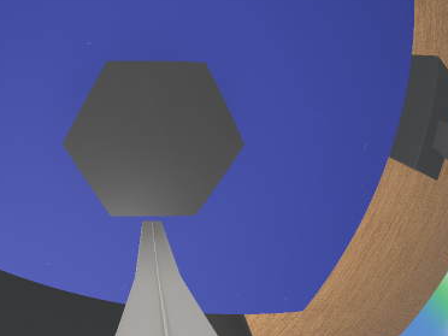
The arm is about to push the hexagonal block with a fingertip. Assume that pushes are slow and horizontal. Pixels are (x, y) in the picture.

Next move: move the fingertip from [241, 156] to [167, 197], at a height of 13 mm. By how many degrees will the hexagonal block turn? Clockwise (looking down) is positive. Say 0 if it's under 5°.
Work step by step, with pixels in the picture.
In the picture, it goes mostly left.
The center of mass is at [153, 135].
The push's line passes below the center of mass.
Pushing left, below the center of mass, turns it clockwise.
Answer: 22
